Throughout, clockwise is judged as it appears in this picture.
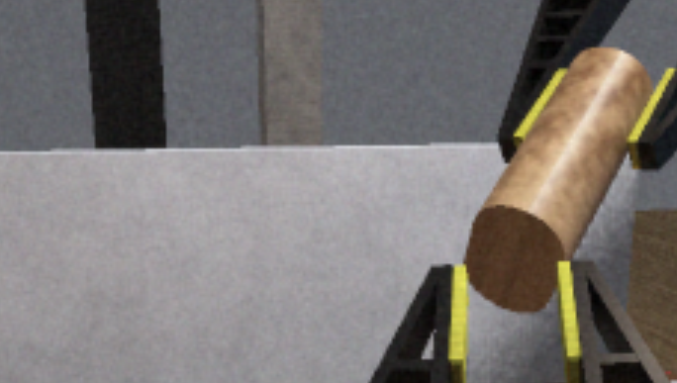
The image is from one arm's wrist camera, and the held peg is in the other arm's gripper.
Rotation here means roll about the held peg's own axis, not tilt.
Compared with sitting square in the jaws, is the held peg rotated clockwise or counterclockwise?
Clockwise

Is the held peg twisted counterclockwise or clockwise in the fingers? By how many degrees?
28° clockwise
